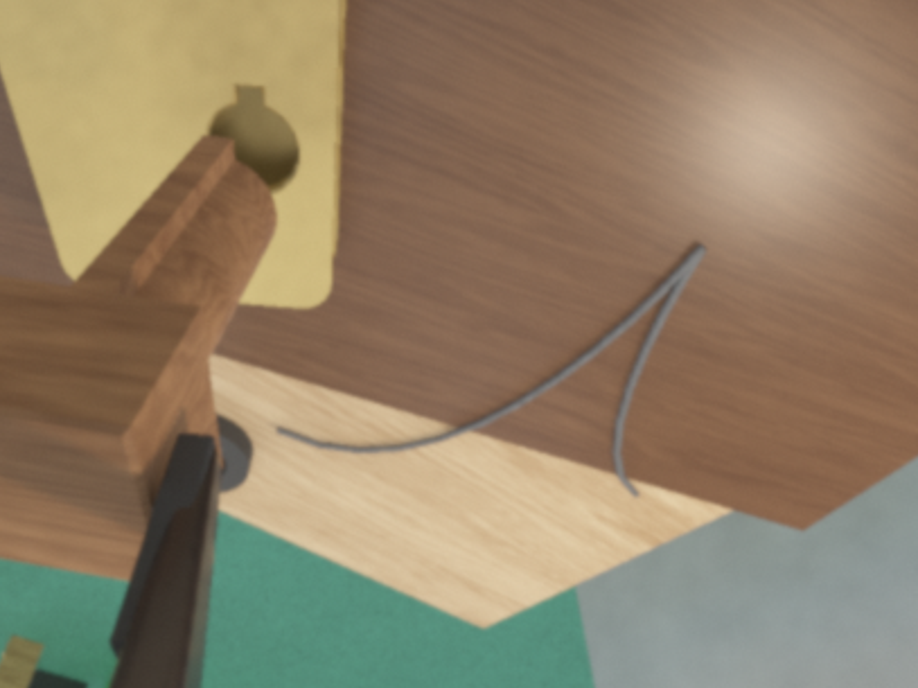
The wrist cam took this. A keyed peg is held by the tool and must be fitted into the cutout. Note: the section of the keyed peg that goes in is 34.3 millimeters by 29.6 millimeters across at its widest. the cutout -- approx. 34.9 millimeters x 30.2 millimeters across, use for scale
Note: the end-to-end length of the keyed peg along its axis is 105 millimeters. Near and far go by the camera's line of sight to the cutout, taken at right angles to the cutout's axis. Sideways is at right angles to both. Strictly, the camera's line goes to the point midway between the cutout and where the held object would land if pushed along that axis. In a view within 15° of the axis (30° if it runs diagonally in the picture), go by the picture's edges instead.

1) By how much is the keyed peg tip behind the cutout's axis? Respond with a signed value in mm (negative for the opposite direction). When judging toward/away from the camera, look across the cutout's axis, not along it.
-6.7
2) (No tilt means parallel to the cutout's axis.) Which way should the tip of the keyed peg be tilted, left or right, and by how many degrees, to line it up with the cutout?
Left, 6.7 degrees
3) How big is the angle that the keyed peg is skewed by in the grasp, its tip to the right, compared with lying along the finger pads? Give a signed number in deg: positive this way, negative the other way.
+6.6
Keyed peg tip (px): (225, 208)
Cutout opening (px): (252, 151)
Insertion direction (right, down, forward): [0.04, -0.73, 0.68]
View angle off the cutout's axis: 26.4°
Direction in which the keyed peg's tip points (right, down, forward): [0.15, -0.70, 0.70]
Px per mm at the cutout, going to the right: 3.2
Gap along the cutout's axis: 50.7 mm
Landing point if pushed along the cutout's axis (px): (255, 131)
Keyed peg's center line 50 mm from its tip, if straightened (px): (182, 320)
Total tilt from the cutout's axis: 6.8°
